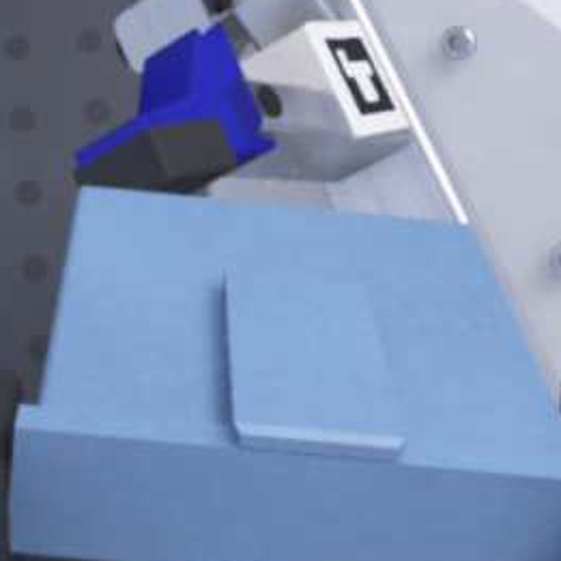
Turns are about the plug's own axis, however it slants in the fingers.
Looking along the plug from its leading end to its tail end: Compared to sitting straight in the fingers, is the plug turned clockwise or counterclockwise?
Counterclockwise
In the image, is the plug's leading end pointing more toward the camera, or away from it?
Away
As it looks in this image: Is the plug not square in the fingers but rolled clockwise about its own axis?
Yes
